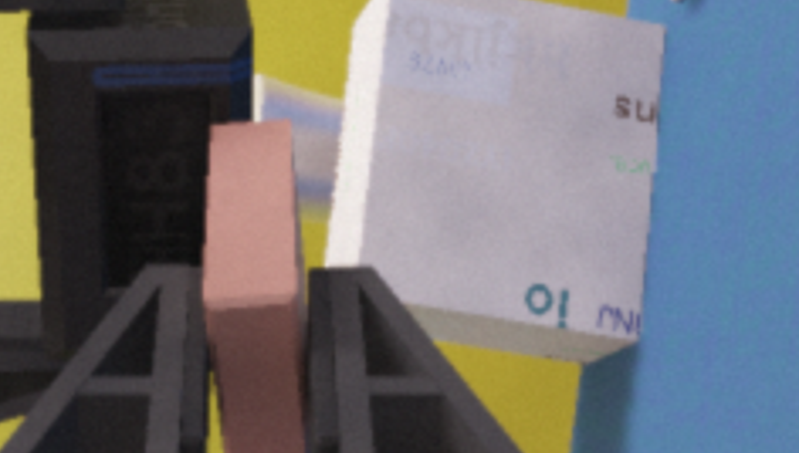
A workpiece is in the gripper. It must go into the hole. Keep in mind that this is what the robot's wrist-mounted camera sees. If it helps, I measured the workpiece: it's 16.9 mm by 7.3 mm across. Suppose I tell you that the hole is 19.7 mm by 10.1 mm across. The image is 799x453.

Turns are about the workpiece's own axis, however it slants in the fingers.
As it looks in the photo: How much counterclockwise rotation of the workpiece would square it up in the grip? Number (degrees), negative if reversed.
-6
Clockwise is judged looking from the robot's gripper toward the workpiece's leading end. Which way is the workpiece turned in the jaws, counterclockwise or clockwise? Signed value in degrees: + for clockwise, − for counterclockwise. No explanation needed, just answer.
-6
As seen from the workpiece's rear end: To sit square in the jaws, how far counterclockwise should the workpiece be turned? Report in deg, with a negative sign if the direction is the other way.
-6
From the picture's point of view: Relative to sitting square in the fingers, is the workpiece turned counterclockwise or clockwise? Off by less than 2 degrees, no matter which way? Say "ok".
counterclockwise
